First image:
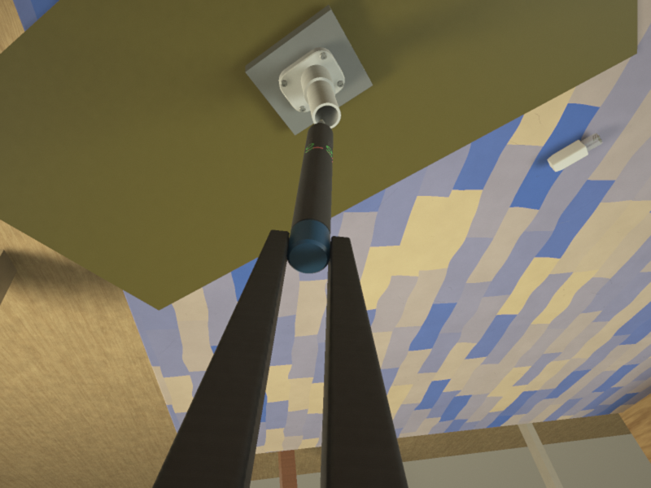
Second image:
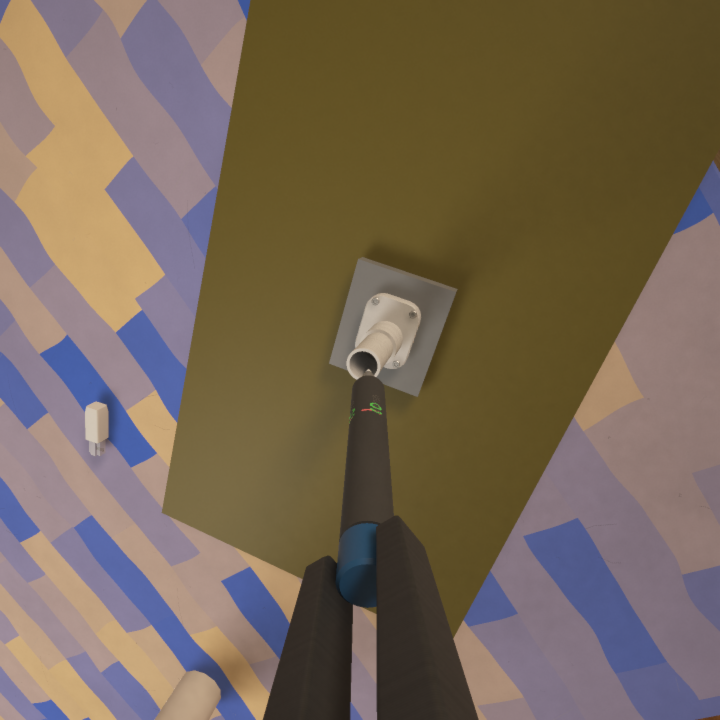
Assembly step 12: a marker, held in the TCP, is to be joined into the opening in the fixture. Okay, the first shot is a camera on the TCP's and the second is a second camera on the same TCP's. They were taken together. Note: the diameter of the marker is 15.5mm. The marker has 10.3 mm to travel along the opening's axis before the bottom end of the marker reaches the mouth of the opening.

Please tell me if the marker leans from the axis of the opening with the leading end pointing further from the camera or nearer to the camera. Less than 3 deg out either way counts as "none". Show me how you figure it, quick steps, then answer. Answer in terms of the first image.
Leading end at [321, 120]
50 mm back along its center line: [318, 151]
If it were straight, that would be at [333, 165]
The difference has a component of 16.3 px nearer to the camera
At about 1.51 px/mm, that's 16.3 / 1.51 = 10.8 mm
Its rear end leans asin(10.8 / 50) = 12° that way, so its leading end points further from the camera
So: Further

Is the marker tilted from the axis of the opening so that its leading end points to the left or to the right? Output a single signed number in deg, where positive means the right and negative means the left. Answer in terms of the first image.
7

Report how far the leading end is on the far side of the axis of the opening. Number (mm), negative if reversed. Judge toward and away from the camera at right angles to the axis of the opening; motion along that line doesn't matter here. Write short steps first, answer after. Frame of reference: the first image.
The first image: leading end at [321, 120], opening at [326, 116]
The second image: leading end at [368, 370], opening at [363, 365]
Let g be the gap along the axis, d the offset away from the first image's camera, and s the offset to the right in the first image
s ≈ -3.8 mm
In the first image it looks 1.5 mm out along the axis: 0.49 g + 0.87 d + 0.01 s = 1.5
In the second image it looks 3.9 mm across the axis (right is positive): -1.0 d + 0.06 s = 3.9
Solving: g = 10.5 mm, d = -4.1 mm
So: -4.1
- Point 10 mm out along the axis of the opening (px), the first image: [328, 124]
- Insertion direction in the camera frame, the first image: [-0.14, -0.71, 0.69]
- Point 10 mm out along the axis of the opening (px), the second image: [358, 371]
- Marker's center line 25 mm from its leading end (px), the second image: [368, 389]
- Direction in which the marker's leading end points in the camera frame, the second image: [0.02, -0.34, 0.94]
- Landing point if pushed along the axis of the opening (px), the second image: [373, 364]
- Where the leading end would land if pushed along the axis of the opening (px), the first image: [319, 112]

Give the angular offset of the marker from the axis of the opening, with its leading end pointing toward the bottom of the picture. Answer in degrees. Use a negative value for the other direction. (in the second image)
-1

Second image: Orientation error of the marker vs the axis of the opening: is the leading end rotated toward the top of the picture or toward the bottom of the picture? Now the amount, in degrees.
1 deg up
